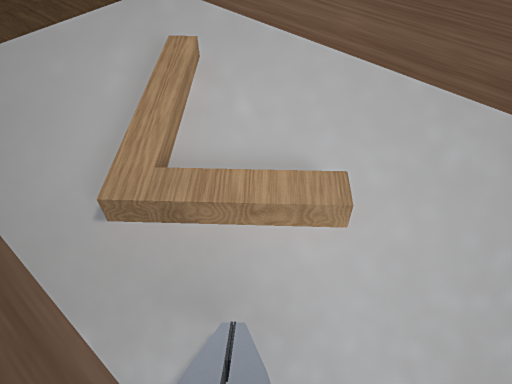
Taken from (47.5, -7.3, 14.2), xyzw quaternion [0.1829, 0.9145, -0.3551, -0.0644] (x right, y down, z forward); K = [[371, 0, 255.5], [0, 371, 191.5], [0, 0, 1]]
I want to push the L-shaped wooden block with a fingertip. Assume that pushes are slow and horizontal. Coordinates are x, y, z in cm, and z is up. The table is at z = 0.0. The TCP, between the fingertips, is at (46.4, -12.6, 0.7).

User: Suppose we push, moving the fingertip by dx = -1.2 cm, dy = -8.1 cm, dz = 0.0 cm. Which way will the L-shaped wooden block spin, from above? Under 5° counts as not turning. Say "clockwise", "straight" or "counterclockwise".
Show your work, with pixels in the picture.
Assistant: The push goes from (233, 331) to (201, 176).
In the picture, it goes mostly up.
The center of mass is at (189, 136).
The push's line passes through the center of mass.
Pushing up, through the center of mass, slides it with almost no turn.
Answer: straight
